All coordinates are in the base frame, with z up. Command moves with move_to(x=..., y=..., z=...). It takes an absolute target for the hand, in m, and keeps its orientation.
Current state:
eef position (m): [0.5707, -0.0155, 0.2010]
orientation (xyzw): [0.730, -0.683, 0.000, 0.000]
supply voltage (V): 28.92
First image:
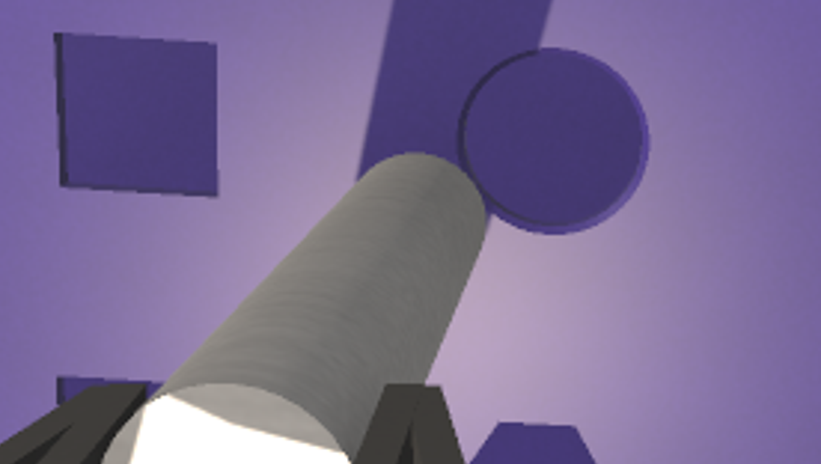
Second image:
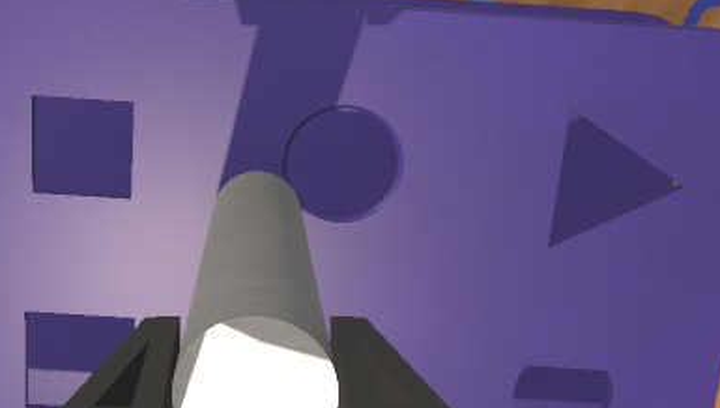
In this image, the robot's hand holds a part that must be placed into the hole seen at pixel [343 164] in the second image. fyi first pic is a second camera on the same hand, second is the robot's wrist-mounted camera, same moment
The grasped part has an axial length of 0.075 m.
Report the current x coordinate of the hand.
0.5707 m
